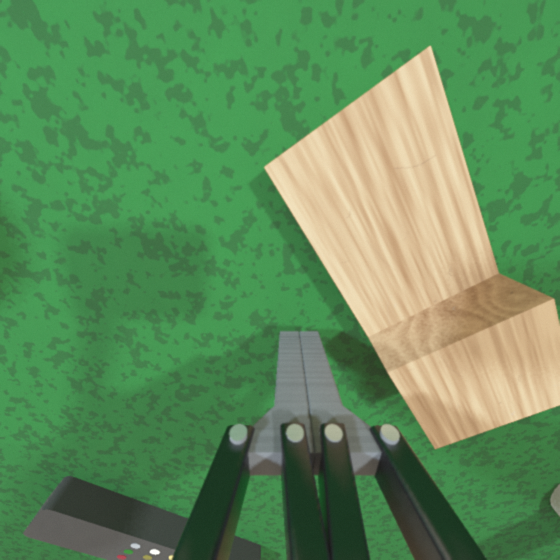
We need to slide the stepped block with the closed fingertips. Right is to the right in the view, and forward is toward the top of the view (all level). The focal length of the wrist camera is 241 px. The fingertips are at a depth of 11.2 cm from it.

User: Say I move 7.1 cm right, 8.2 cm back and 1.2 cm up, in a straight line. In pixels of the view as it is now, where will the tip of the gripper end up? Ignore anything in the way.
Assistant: (422, 472)

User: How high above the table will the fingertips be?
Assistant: 2.5 cm

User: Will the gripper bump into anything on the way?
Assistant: No
